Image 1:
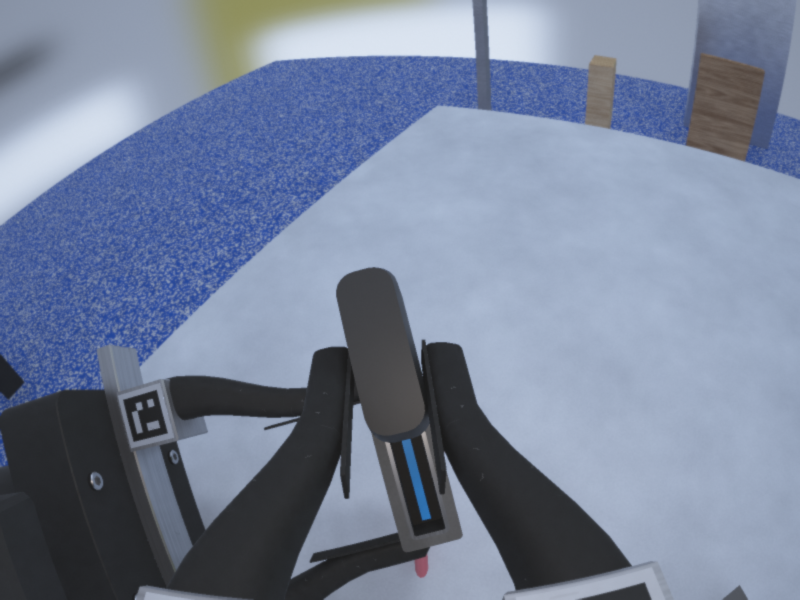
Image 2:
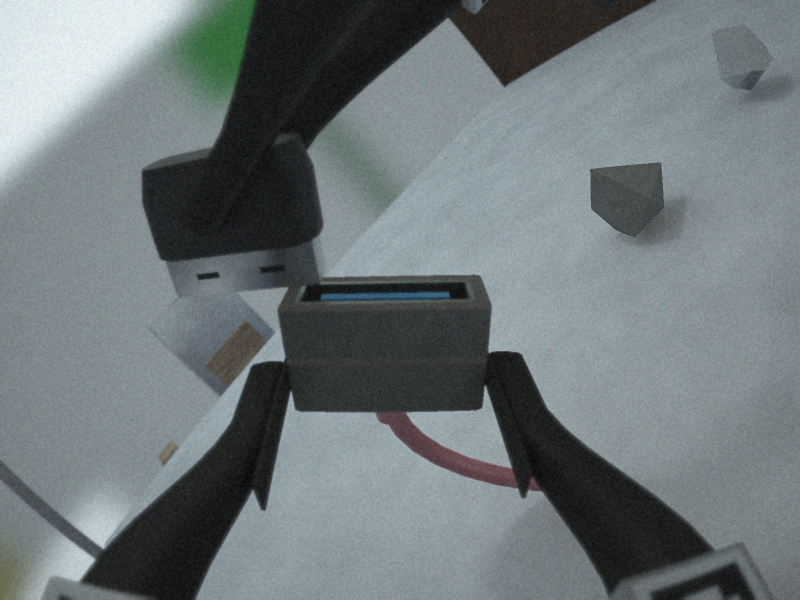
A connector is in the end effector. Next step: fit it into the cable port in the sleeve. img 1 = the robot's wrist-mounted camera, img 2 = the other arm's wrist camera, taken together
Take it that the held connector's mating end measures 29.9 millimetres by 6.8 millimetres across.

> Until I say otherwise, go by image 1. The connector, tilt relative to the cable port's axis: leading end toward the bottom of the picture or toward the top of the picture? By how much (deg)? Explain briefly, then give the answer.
Leading end at [394, 362]
20 mm back along its center line: [383, 353]
If it were straight, that would be at [394, 359]
The difference has a component of 5.8 px toward the top of the picture
At about 5.41 px/mm, that's 5.8 / 5.41 = 1.1 mm
Its tail end leans asin(1.1 / 20) = 3° that way, so its leading end points toward the bottom of the picture
Final answer: 3 degrees down
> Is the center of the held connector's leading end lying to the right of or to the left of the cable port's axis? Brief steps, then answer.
Leading end at [394, 362], cable port at [414, 473]
Gap along the axis ≈ 1.5 mm
Pushed straight in, it lands at [394, 363]
Its miss has a component of 20.8 px to the left
Scale that way ≈ 4.35 px/mm
Offset = 20.8 / 4.35 = 4.8 mm
Final answer: Left
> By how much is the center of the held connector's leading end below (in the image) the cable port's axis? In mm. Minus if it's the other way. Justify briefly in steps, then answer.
Leading end at [394, 362], cable port at [414, 473]
Gap along the axis ≈ 1.5 mm
Pushed straight in, it lands at [394, 363]
Its miss has a component of 111.3 px toward the top of the picture
Scale that way ≈ 4.29 px/mm
Offset = 111.3 / 4.29 = 25.9 mm
Final answer: -25.9
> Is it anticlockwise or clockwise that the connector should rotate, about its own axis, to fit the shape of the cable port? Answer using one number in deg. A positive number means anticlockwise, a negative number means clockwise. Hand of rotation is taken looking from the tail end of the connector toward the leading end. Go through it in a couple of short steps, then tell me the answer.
Across its leading end, its midline runs from [379, 366] to [408, 359]
Matched to the cable port, that would run from [379, 366] to [408, 359]
So it's rolled about 0°
Final answer: 0
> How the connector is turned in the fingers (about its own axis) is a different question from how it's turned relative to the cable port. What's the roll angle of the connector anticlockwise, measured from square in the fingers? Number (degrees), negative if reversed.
+11
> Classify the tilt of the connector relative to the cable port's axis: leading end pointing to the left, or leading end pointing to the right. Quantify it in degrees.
6 degrees right
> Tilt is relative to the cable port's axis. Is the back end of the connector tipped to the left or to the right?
left
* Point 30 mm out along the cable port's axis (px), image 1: [422, 510]
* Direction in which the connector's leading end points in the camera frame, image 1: [0.08, 0.22, 0.97]
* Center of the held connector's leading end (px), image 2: [249, 283]
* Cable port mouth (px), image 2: [384, 291]
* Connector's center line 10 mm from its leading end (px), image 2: [237, 236]
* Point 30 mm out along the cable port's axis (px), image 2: [378, 126]
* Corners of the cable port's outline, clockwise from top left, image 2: [307, 284], [464, 282], [470, 299], [299, 302]
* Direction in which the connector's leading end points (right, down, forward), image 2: [0.10, 0.85, 0.51]
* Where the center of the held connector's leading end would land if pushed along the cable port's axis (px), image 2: [251, 290]
